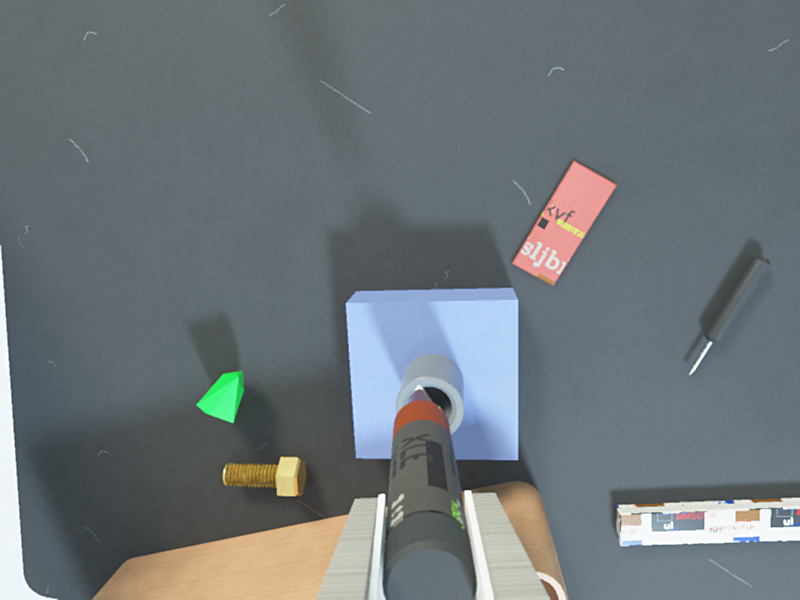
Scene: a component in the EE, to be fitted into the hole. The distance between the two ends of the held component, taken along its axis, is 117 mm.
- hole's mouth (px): (429, 409)
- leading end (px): (419, 387)
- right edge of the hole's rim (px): (451, 413)
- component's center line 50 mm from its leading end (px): (422, 440)
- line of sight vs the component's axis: 18°
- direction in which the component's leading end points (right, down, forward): [0.02, -0.16, 0.99]
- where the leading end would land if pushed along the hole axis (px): (421, 377)
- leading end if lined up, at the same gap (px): (427, 420)

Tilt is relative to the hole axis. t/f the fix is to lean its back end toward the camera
false

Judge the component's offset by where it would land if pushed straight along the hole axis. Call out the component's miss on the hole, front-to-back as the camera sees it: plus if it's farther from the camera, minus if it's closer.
-12.9 mm

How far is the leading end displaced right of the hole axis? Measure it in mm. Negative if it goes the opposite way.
-5.4

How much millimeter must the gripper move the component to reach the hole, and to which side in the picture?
5.4 mm to the right
